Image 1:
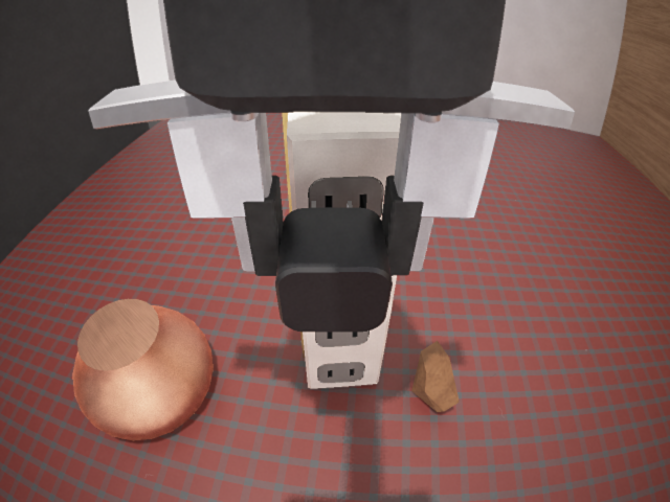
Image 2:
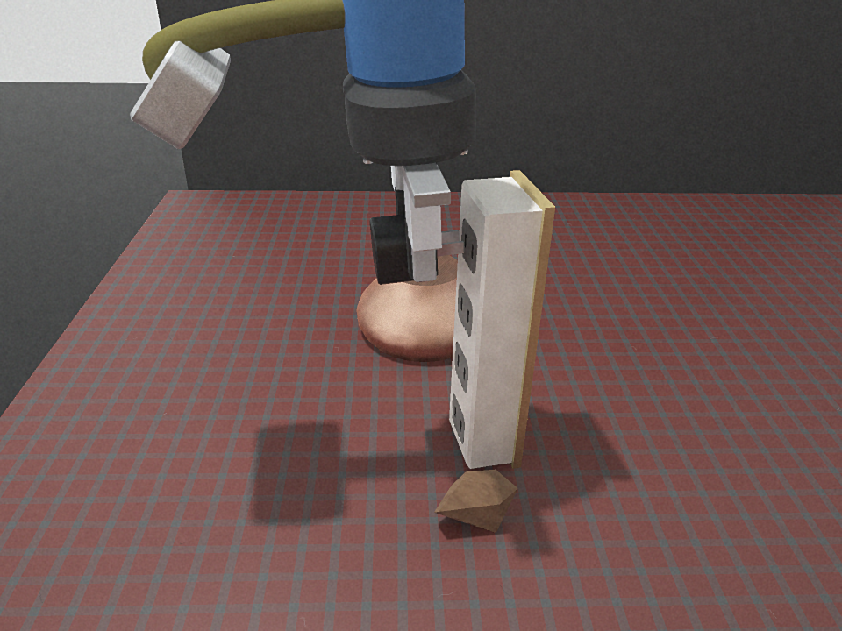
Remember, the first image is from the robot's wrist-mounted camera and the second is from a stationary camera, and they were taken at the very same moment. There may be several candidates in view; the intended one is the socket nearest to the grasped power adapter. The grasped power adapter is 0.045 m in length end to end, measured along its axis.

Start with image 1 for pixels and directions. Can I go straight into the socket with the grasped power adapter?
Not yet. Swing the grasped power adapter's rear end 4 deg to the right and 3 deg toward the viewer, pivoting on its tip. Shift the grasped power adapter 5.4 mm to the right and 1.1 mm away from the viewer. Then push it straight in.
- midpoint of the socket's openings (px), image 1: [346, 203]
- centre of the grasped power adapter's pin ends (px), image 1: [331, 207]
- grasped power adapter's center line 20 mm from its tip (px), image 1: [332, 244]
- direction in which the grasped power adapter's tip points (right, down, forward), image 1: [0.01, -0.68, 0.74]
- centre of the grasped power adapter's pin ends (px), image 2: [461, 241]
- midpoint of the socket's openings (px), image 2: [468, 246]
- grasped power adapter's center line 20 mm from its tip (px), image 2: [422, 245]
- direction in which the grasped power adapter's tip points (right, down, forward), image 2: [0.99, -0.12, 0.10]
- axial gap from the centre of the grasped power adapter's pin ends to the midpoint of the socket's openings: 2.3 mm
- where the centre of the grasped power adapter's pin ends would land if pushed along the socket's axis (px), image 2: [465, 240]
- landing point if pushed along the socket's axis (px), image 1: [331, 203]
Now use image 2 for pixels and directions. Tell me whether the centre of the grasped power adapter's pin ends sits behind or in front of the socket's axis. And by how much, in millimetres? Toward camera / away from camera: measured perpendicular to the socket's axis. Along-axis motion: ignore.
behind, 4.8 mm
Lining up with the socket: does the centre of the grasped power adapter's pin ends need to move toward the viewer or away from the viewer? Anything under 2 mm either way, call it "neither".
toward
